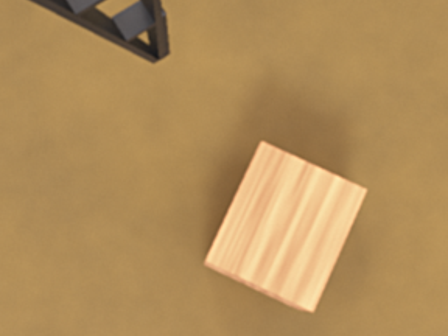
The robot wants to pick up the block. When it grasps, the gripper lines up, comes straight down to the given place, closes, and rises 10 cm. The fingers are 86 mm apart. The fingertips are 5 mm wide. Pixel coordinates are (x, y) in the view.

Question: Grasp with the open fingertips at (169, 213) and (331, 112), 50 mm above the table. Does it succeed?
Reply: No
